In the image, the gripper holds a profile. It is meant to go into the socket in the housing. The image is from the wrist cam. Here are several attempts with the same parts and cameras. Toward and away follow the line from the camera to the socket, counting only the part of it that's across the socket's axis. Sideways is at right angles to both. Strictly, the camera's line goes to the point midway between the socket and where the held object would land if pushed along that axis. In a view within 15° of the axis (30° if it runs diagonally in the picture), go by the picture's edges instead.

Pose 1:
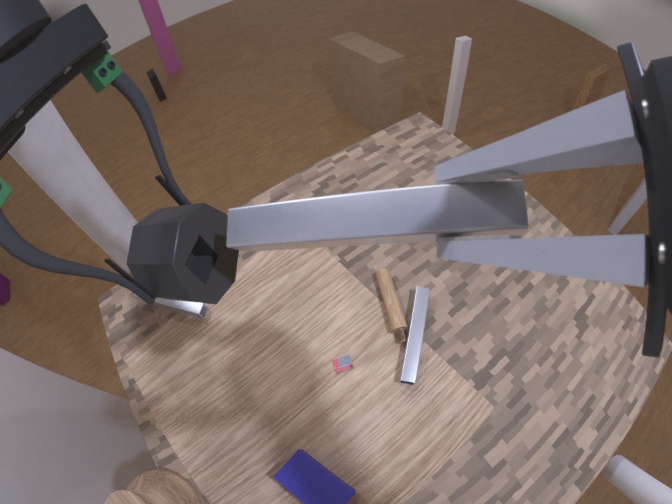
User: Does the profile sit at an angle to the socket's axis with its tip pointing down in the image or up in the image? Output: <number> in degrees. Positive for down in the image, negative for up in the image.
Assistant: +2

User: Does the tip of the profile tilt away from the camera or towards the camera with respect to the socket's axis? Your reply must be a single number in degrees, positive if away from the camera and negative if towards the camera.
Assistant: 0

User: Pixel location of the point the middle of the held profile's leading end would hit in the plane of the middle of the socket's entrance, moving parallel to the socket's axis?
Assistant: [201, 233]

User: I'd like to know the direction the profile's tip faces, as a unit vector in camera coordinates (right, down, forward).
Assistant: [-0.93, 0.05, 0.35]

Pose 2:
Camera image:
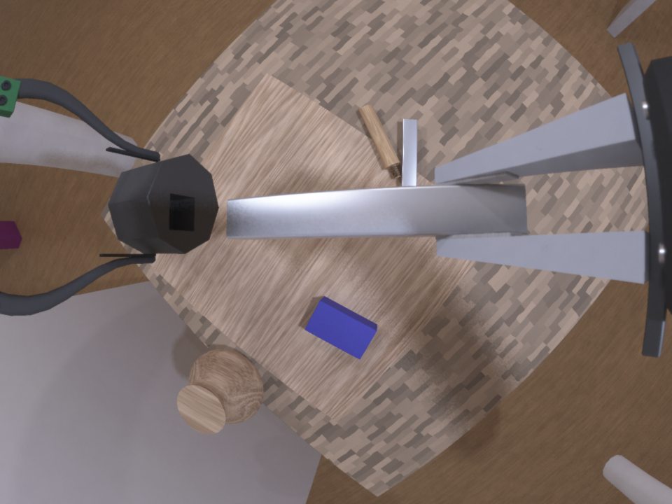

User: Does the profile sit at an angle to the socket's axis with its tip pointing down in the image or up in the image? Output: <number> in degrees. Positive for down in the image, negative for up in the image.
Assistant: 0

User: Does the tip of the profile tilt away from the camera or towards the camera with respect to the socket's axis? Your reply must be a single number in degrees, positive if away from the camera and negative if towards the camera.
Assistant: -1

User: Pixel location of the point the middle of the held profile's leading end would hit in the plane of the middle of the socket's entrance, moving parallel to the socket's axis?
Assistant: [185, 223]

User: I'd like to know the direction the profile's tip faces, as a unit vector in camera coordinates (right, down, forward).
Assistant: [-0.94, 0.00, 0.35]

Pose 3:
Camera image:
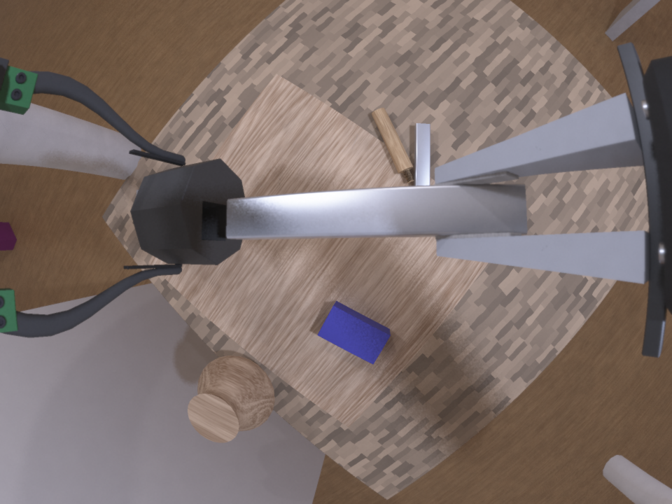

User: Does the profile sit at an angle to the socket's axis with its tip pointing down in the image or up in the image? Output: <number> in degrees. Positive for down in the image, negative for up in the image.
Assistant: 0

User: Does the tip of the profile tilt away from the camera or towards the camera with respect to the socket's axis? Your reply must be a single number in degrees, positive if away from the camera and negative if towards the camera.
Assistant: 0

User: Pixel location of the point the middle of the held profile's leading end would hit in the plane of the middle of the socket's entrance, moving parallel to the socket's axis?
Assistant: [214, 221]

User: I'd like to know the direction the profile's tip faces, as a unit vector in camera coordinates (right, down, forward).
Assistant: [-0.94, 0.00, 0.35]

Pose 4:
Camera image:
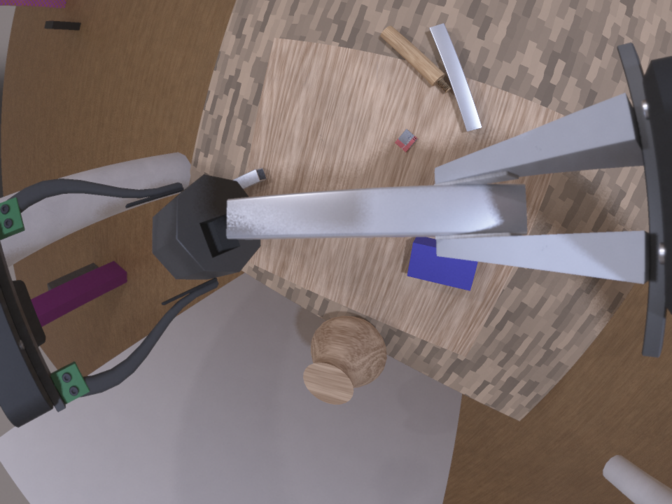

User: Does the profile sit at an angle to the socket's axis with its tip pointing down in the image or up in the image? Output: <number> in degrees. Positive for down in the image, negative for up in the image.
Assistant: -17

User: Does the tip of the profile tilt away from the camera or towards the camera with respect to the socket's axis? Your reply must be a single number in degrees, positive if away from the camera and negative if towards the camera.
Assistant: -16

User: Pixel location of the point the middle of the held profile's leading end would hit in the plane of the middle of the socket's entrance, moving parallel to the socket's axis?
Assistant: [219, 228]

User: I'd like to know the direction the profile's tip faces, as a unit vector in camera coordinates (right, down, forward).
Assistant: [-0.94, 0.00, 0.35]

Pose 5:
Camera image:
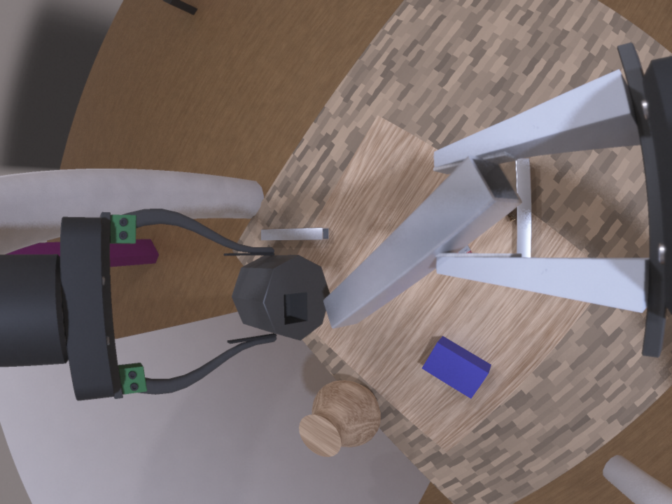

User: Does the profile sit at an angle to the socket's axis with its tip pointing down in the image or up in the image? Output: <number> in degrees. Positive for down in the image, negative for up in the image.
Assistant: +23

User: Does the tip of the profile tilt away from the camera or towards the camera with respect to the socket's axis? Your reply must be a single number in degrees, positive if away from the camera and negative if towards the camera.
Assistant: +24

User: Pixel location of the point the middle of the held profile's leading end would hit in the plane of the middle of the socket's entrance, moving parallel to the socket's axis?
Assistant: [308, 306]

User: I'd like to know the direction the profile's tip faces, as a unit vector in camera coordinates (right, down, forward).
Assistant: [-0.40, 0.47, 0.79]
